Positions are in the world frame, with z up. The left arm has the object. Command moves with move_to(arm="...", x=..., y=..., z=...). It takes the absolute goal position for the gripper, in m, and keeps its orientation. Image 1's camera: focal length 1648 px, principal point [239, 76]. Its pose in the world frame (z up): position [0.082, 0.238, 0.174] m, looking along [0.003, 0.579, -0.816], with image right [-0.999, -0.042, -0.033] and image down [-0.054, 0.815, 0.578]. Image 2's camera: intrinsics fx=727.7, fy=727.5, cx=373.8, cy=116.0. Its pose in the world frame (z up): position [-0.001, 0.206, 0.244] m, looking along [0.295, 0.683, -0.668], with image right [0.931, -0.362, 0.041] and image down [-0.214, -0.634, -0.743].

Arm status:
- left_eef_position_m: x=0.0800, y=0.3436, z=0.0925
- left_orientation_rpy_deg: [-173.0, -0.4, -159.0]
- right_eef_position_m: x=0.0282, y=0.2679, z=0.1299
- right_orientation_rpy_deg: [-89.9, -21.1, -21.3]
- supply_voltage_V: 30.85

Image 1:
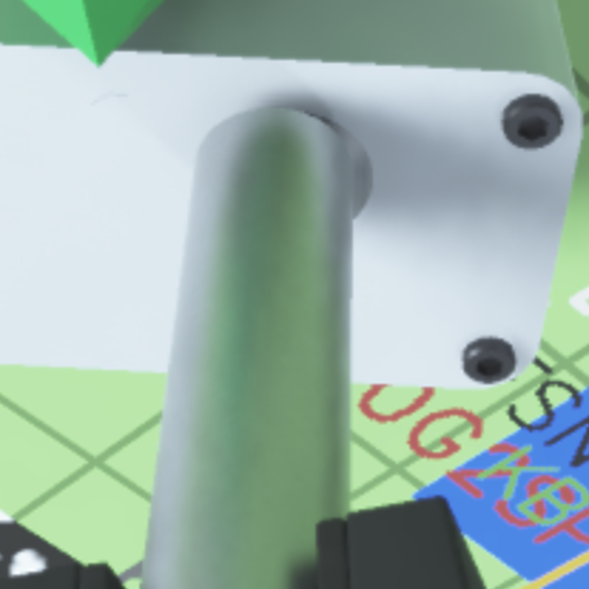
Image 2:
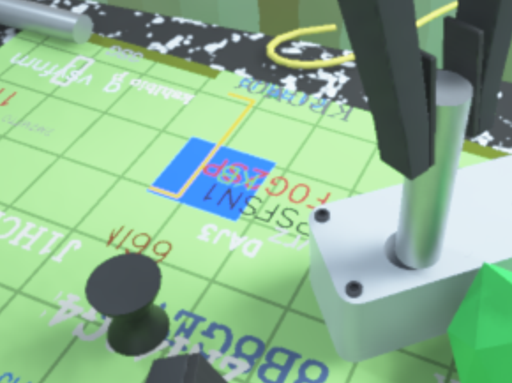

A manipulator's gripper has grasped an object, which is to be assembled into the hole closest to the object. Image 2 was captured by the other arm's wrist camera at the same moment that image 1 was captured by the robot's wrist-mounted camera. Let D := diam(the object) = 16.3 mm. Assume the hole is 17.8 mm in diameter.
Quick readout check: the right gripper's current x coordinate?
0.0282 m

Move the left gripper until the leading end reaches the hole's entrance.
move_to(arm="left", x=0.0782, y=0.3472, z=0.0892)
